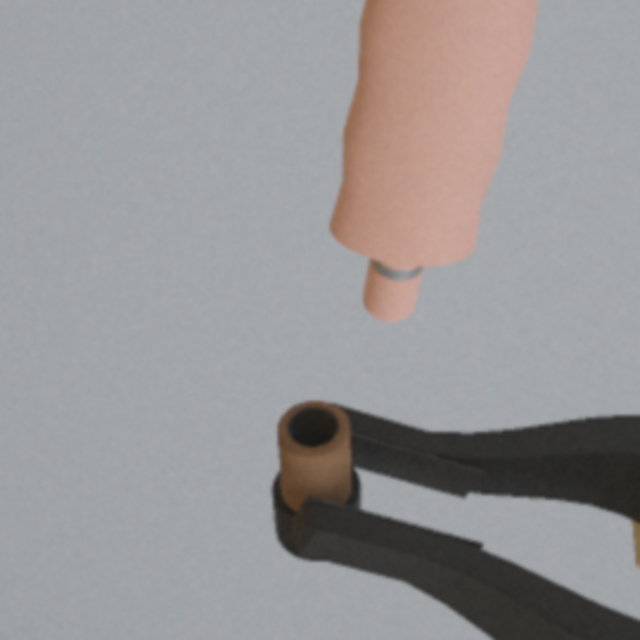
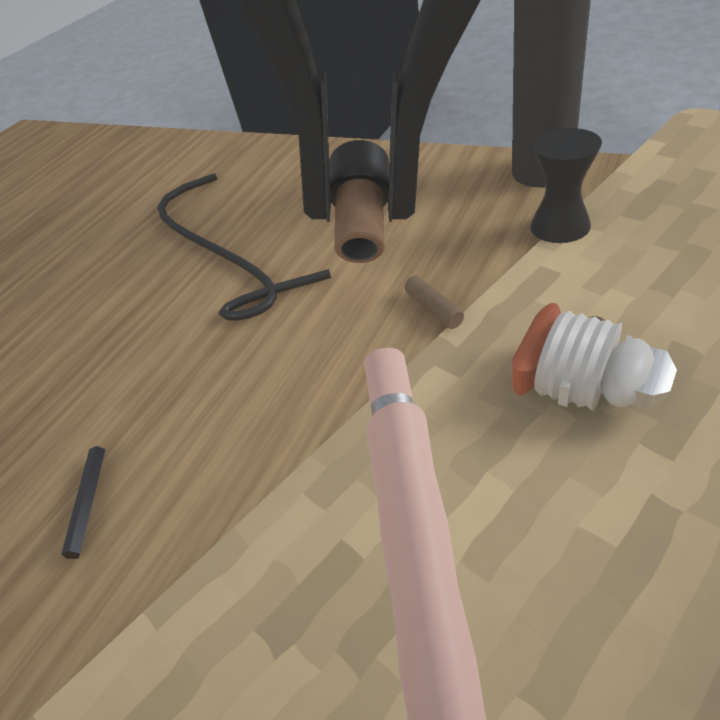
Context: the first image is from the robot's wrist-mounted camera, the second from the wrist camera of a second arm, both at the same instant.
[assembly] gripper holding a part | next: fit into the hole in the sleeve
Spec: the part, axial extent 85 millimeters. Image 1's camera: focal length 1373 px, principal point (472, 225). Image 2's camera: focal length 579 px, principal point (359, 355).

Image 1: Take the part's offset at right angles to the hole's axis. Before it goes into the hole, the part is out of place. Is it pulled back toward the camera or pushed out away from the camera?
Pulled back
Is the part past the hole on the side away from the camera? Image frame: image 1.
No
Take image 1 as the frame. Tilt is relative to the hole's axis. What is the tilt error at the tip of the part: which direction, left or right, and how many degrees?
Left, 7.0°
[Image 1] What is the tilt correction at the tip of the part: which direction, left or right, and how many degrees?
Right, 7.0°
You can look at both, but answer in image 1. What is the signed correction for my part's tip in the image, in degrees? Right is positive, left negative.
7.0°
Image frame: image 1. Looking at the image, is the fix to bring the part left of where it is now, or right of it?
The fix is to bring it left.
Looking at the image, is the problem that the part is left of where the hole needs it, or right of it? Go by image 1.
It's right of it.
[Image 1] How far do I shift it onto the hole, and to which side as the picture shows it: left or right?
10.4 mm to the left
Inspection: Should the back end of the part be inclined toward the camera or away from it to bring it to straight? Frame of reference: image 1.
The back end should be inclined 7.5° away from the camera.
